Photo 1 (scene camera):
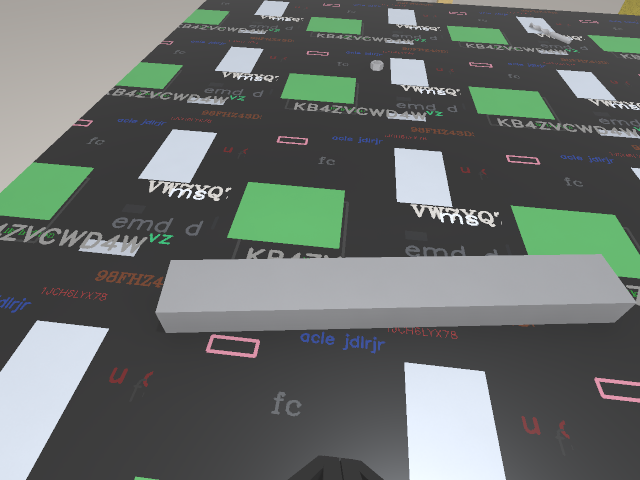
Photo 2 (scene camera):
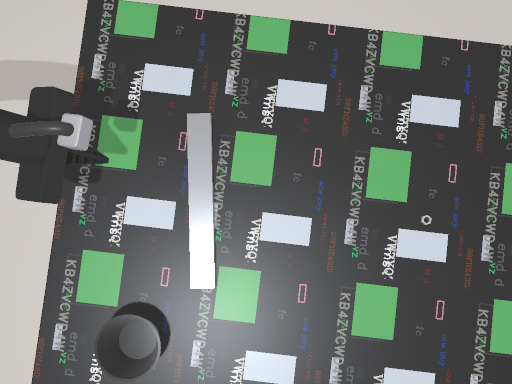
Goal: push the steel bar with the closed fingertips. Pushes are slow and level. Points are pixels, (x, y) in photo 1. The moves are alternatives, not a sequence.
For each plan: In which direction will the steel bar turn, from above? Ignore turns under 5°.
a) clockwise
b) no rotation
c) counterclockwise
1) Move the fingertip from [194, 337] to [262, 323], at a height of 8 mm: b
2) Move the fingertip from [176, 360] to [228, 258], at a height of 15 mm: a
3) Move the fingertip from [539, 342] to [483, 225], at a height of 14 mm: c
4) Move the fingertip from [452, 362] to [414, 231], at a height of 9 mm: c
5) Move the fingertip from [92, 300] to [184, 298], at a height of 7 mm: b
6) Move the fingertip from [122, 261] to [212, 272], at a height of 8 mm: b
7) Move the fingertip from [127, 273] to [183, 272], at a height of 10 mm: b
